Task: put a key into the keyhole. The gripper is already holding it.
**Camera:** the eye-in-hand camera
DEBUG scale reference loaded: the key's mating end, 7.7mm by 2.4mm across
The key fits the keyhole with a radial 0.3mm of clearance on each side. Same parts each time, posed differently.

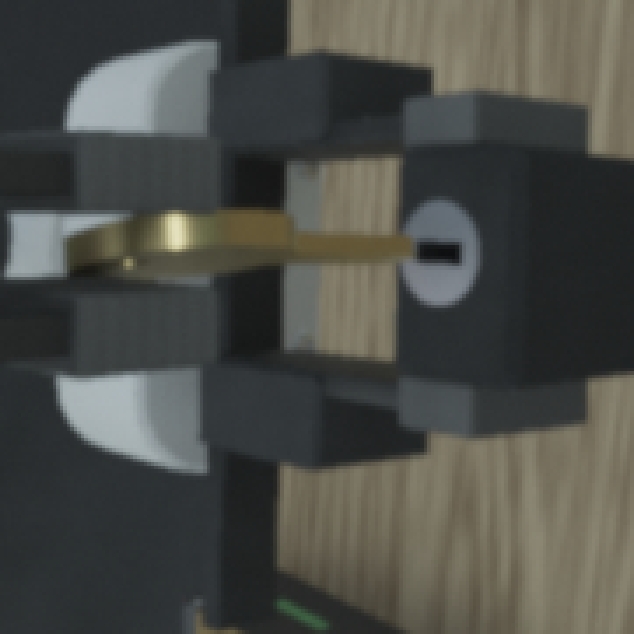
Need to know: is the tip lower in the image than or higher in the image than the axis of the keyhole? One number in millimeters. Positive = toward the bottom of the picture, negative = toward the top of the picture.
-0.1

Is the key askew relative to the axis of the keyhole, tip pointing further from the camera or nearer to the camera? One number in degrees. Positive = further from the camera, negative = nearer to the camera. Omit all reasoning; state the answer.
+0.7

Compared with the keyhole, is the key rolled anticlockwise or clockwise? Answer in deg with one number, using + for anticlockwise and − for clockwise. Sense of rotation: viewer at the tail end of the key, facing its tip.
+11.7

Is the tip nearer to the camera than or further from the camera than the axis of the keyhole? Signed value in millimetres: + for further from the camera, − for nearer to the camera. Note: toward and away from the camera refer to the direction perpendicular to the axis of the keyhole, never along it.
-3.7
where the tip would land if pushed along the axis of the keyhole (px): [460, 251]

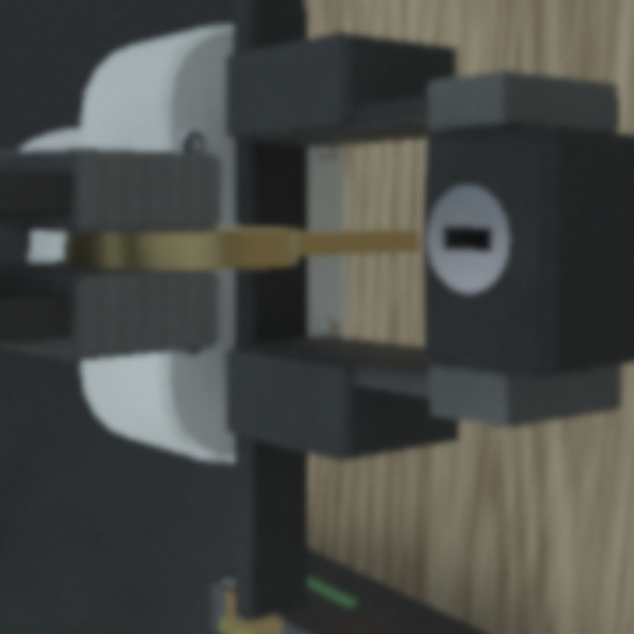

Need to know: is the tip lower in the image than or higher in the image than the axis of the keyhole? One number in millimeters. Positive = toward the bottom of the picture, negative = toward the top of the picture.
0.0

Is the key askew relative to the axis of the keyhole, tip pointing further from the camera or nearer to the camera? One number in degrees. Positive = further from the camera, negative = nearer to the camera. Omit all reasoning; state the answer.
0.0

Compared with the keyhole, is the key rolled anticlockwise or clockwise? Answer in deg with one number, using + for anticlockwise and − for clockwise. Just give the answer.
0.0

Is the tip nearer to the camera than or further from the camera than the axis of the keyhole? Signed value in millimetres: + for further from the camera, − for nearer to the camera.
0.0
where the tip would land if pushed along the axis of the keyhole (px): [467, 238]

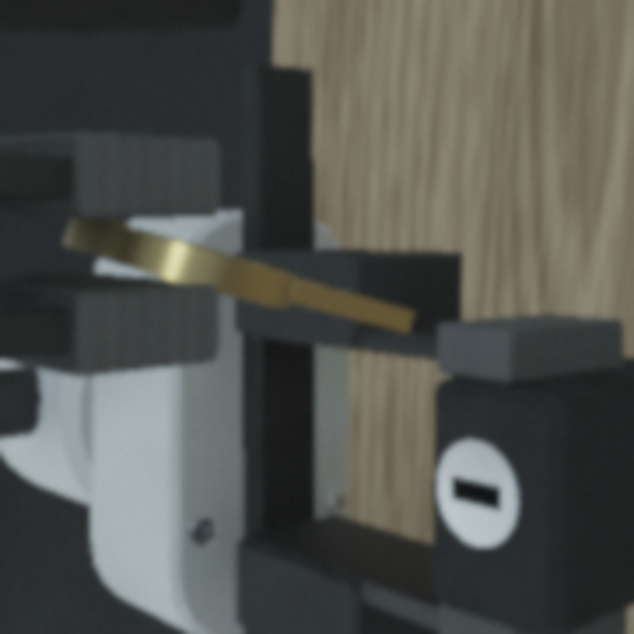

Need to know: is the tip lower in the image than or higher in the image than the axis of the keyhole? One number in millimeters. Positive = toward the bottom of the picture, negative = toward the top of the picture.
-22.6

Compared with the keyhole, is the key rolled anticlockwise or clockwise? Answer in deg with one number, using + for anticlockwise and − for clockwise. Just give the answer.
-8.1

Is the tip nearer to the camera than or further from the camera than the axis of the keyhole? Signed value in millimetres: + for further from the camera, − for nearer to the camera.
-7.8
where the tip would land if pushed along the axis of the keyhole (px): [487, 312]

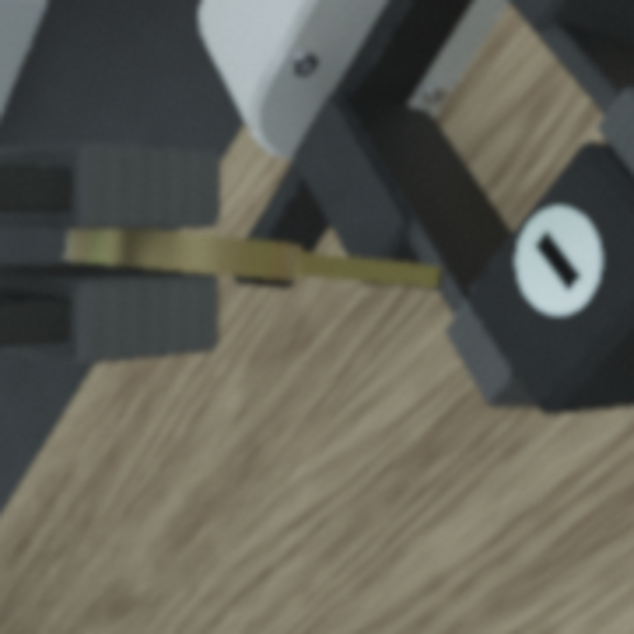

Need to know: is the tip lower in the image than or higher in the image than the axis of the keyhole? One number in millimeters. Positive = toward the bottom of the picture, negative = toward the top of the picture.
+2.6

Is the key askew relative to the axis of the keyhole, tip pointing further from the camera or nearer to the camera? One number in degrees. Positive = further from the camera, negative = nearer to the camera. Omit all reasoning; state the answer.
-3.5

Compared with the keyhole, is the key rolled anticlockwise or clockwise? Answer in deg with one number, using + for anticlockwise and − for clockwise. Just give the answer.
+43.5

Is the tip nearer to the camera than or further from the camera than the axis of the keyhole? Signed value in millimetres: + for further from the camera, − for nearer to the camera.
+2.8
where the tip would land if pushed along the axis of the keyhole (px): [540, 279]

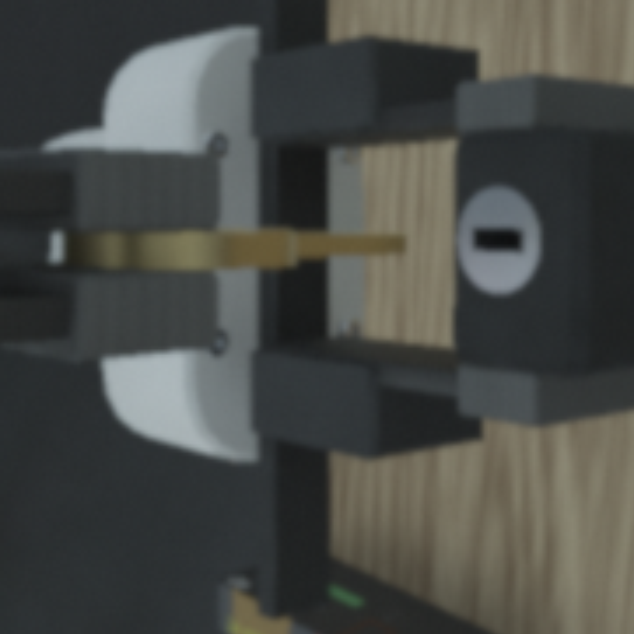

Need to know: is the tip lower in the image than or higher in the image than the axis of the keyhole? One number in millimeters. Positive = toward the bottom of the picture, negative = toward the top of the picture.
0.0

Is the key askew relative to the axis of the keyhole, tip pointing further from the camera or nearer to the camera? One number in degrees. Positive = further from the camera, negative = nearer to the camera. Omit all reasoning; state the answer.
+3.6

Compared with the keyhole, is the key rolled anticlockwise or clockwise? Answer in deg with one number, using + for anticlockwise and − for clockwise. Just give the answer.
0.0

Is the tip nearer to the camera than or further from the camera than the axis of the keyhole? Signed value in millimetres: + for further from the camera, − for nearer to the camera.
+4.3
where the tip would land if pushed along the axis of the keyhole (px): [472, 240]

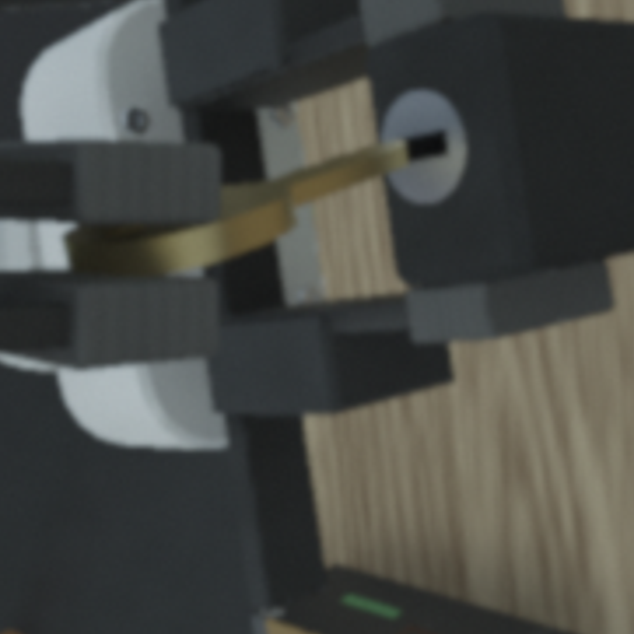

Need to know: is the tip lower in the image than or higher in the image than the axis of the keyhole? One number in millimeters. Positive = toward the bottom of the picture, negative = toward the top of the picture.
+0.2

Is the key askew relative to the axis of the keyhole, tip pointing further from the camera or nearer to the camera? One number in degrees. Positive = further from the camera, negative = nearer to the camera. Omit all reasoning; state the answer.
+0.9

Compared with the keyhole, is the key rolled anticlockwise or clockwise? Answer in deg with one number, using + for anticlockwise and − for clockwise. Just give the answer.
-7.0

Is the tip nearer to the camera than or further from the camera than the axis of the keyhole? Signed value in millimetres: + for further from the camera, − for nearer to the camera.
+3.0
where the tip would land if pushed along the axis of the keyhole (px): [404, 150]

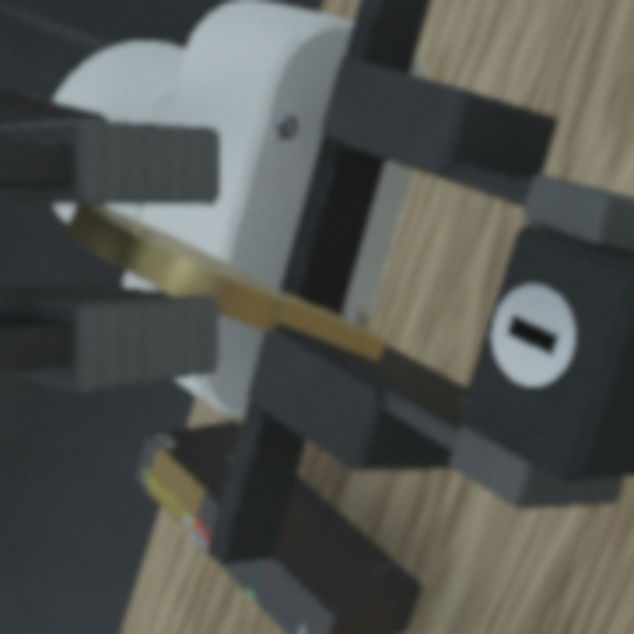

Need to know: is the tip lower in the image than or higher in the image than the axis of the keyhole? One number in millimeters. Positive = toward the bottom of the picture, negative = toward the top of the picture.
+2.3

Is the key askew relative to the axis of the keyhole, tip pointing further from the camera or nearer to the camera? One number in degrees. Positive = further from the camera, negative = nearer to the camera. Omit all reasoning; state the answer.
+4.7

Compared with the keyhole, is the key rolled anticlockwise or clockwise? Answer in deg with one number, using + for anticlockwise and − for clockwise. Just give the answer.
-1.3

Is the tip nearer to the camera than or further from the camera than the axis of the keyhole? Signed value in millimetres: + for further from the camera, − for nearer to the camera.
+3.8
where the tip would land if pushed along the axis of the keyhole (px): [509, 350]

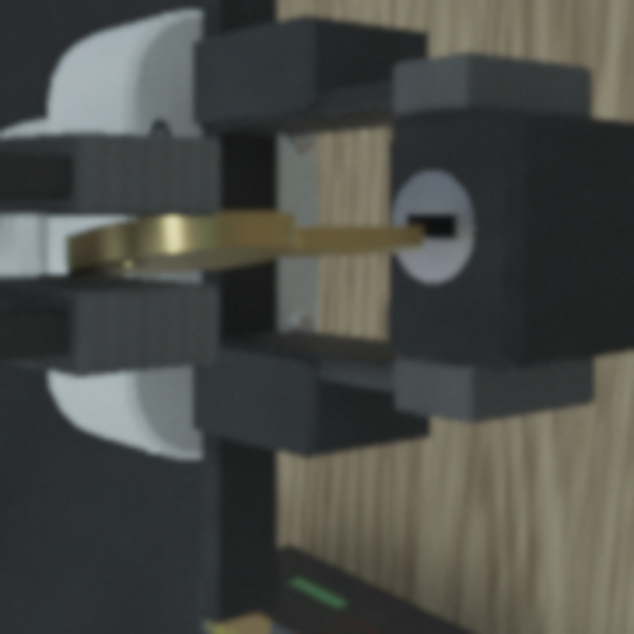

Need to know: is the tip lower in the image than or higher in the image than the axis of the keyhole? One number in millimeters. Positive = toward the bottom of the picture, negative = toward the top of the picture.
+1.7

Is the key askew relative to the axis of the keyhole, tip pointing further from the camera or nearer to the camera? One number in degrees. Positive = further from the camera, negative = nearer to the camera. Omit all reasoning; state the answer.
-1.2

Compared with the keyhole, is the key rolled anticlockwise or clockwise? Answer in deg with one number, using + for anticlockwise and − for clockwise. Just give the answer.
+10.2

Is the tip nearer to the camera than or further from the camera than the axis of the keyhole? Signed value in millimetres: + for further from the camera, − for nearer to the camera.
-0.2
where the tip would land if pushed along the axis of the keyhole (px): [433, 240]
